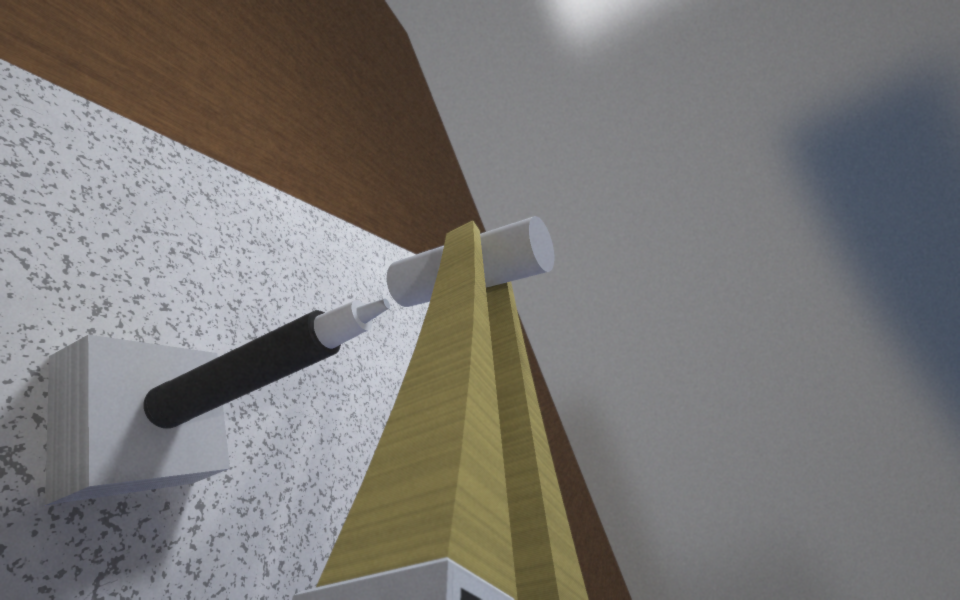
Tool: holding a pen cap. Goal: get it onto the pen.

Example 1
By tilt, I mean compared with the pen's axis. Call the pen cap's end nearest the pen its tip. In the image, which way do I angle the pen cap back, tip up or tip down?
Tip down
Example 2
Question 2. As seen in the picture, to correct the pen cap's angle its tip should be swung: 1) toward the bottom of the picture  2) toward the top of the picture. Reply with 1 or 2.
1
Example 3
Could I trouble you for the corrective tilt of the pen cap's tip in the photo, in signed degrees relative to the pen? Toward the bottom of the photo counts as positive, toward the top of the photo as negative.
+7°
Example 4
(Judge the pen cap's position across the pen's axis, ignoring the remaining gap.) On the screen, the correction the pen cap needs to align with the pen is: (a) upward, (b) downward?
(b) downward
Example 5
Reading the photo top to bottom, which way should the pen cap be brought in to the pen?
Toward the bottom
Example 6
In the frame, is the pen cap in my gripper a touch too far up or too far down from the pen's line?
up
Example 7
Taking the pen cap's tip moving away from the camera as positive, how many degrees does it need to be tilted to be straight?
-18°
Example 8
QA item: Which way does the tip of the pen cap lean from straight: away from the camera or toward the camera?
The tip leans 18° away from the camera.
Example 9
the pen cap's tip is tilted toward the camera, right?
no
